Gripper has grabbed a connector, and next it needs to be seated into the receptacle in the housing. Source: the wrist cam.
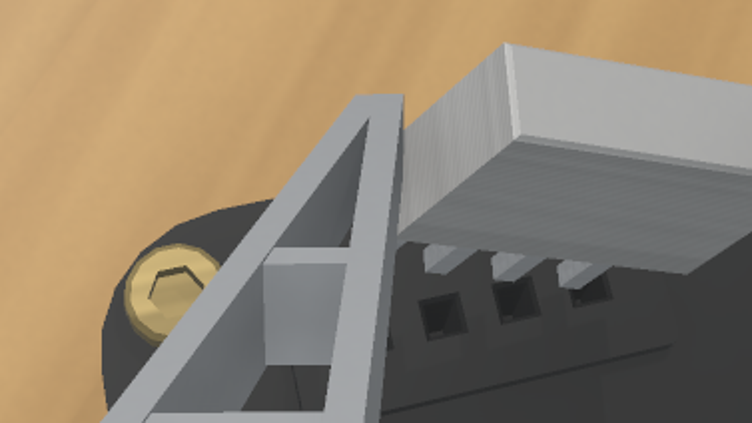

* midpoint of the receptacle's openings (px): (479, 308)
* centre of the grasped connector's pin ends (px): (468, 266)
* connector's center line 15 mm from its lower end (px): (588, 175)
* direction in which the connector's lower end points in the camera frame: [-0.54, 0.49, 0.68]
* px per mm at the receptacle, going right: 14.9
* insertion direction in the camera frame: [-0.18, 0.44, 0.88]
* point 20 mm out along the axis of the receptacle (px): (517, 220)
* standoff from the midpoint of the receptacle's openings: 5 mm
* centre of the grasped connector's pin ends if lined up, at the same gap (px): (488, 288)
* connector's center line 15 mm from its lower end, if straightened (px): (495, 196)
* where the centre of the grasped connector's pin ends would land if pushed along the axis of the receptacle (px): (460, 286)

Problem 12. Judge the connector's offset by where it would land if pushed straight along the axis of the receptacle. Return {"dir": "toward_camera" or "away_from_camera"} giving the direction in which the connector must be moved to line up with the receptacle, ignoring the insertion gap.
{"dir": "toward_camera"}

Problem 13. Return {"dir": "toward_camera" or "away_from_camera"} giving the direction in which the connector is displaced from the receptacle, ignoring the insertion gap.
{"dir": "away_from_camera"}

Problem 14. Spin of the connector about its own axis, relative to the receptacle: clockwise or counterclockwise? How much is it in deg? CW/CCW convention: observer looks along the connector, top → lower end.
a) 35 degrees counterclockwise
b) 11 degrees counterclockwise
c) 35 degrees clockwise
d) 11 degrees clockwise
d

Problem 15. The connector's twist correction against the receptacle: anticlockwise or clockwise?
The twist correction is anticlockwise.

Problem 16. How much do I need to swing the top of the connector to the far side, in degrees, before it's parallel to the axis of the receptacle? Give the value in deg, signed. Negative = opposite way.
-16

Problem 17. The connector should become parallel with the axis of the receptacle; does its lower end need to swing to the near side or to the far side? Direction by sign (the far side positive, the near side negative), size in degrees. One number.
+16
